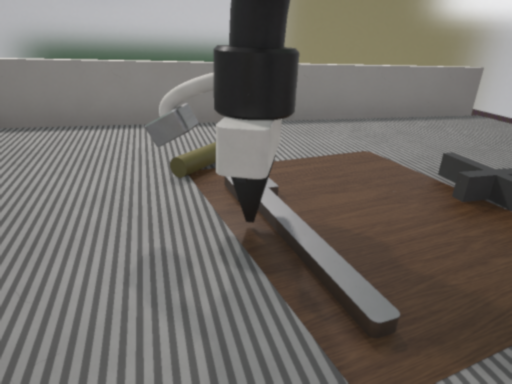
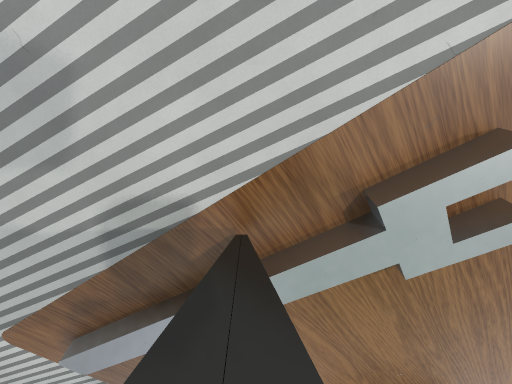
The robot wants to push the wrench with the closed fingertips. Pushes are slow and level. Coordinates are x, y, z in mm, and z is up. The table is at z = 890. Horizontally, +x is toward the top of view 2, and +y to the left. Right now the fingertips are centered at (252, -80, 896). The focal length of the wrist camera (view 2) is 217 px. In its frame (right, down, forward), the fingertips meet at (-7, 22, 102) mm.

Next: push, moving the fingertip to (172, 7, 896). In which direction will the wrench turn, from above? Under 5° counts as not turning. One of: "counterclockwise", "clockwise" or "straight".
straight

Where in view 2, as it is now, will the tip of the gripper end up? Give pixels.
(112, 332)

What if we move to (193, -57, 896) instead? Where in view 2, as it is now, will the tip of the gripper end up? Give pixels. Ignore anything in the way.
(207, 312)

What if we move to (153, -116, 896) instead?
(298, 346)
